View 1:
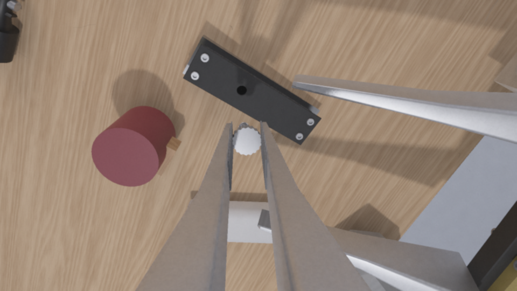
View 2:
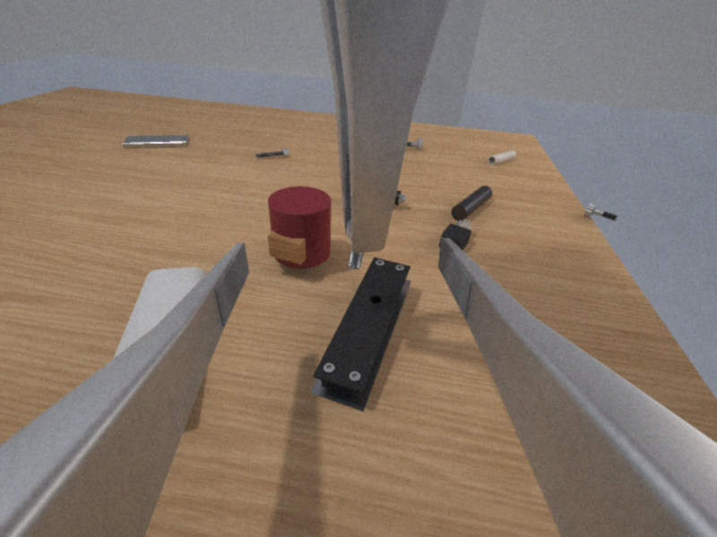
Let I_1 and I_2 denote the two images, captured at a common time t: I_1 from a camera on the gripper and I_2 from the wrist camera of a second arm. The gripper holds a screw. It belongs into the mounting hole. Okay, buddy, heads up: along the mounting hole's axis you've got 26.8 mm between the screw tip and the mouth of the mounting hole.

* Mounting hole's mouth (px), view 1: [241, 90]
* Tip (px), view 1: [243, 127]
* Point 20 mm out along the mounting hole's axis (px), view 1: [242, 101]
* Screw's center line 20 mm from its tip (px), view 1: [246, 139]
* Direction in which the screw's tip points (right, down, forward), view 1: [-0.11, -0.35, 0.93]
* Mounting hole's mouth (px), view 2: [375, 299]
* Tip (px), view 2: [354, 265]
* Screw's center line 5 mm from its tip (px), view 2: [356, 258]
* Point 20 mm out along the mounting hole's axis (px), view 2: [378, 272]
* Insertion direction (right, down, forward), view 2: [-0.03, 0.74, 0.67]
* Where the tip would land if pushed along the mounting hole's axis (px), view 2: [353, 303]
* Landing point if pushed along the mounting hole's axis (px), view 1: [243, 109]

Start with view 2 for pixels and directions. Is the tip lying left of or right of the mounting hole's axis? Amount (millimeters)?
Left, 12 mm

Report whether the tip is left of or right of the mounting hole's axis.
Left

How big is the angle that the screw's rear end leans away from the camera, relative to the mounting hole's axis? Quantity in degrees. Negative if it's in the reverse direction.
0

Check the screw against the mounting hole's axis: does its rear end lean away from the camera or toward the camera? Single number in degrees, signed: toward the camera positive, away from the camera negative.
0

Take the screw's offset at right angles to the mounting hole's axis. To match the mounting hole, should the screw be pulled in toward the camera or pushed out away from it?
Pushed out

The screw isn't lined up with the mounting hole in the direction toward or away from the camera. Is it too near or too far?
Too near

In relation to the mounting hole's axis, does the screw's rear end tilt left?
No

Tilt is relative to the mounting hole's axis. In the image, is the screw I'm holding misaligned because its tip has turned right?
No
